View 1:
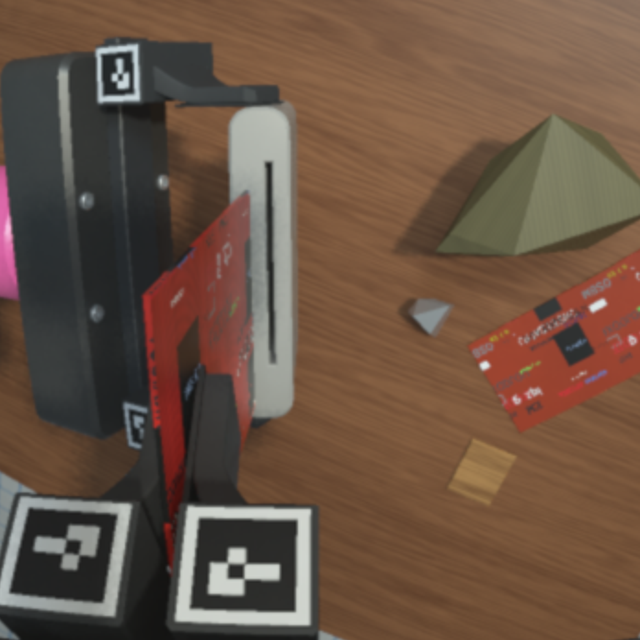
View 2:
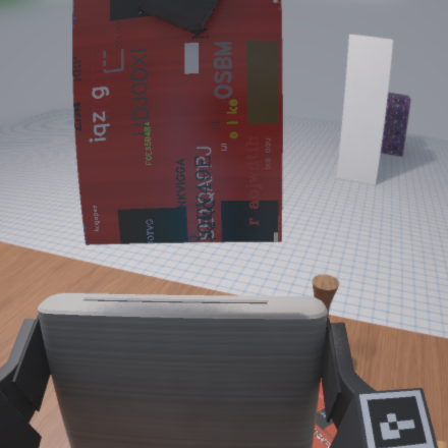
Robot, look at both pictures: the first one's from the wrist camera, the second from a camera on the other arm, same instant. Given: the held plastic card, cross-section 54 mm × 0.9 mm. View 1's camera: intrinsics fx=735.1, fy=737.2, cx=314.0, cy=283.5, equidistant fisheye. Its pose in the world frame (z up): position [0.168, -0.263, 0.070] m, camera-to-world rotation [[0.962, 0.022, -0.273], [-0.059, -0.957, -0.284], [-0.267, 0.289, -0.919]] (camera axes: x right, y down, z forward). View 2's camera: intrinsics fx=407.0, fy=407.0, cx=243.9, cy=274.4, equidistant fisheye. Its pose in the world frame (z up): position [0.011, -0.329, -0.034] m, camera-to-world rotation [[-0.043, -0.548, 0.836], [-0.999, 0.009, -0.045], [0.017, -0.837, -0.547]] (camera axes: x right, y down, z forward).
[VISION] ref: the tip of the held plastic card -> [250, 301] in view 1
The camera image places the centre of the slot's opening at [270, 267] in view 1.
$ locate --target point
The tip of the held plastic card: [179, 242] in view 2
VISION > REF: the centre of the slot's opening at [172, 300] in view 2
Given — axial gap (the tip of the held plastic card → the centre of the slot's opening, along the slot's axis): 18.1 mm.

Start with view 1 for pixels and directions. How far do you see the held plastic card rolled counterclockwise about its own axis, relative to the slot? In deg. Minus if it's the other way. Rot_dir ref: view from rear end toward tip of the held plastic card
0
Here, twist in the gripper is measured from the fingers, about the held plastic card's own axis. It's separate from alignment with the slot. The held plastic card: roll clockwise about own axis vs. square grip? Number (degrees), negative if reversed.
0
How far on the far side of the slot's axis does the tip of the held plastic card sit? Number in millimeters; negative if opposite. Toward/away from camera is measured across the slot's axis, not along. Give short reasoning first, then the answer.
View 1: tip at [250, 301], slot at [270, 267]
View 2: tip at [179, 242], slot at [172, 300]
Let g be the gap along the axis, d the offset away from view 1's camera, and s the offset to the right in view 1
s ≈ -2.6 mm
In view 1 it looks 9.1 mm out along the axis: 0.27 g + 0.96 d + 0.02 s = 9.1
In view 2 it looks 15.3 mm out along the axis: 0.93 g - 0.17 d + 0.33 s = 15.3
Solving: g = 18.2 mm, d = 4.4 mm
Answer: 4.4
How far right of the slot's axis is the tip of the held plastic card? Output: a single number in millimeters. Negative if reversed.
-2.6
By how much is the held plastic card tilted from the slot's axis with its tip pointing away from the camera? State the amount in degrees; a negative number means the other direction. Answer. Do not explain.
0
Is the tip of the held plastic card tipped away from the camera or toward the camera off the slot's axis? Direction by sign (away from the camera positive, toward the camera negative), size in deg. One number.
0
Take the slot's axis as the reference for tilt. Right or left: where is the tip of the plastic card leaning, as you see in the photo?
right
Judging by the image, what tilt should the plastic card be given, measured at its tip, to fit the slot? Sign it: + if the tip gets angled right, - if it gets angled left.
-3°
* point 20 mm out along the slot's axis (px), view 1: [264, 290]
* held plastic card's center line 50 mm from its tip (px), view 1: [212, 385]
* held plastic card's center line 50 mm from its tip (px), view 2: [172, 51]
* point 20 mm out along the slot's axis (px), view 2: [169, 233]
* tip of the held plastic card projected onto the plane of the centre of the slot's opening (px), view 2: [182, 305]
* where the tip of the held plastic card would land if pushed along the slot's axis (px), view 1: [256, 280]
